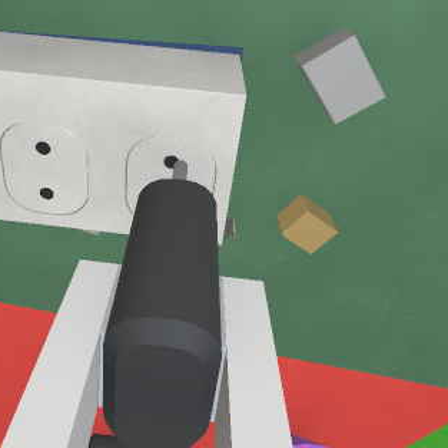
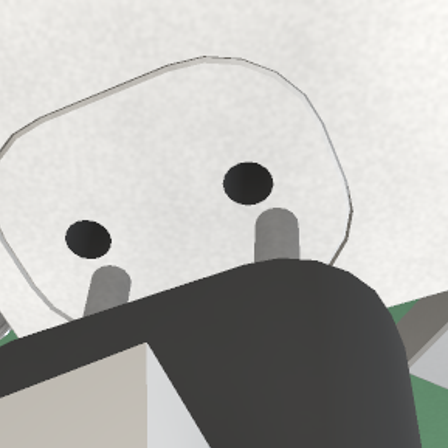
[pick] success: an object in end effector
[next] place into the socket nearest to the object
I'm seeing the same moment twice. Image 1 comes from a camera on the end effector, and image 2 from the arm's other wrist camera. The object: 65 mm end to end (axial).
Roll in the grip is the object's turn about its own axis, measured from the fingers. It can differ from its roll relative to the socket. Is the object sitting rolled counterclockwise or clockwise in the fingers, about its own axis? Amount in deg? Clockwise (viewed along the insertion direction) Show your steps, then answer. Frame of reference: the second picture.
Across its tip, its midline runs from (95, 284) to (296, 216)
Square in the fingers, that would run from (95, 284) to (296, 216)
So it's rolled about 0°
Final answer: 0°

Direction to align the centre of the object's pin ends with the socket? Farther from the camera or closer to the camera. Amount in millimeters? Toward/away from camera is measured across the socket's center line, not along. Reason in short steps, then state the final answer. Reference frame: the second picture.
The second picture: tip at (191, 251), socket at (165, 212)
The first picture: tip at (178, 189), socket at (169, 185)
Let g be the gap along the axis, d the offset away from the second picture's camera, and s the offset to the right in the second picture
s ≈ 3.4 mm
In the second picture it looks 3.6 mm out along the axis: 0.55 g + 0.84 d - 0.02 s = 3.6
In the first picture it looks 3.2 mm across the axis (right is positive): 0.88 d + 0.48 s = 3.2
Solving: g = 3.9 mm, d = 1.8 mm
Final answer: closer, 1.8 mm

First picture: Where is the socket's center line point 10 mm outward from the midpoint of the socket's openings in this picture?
(166, 204)

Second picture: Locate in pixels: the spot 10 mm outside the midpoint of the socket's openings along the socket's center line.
(156, 267)

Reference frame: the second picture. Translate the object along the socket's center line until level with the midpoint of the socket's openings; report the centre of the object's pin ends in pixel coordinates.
(194, 231)

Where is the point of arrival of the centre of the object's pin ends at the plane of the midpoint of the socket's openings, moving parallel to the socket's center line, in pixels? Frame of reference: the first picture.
(179, 181)

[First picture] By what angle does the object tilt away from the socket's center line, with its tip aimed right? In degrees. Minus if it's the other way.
-1

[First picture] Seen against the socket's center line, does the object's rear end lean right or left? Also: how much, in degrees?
right, 1°
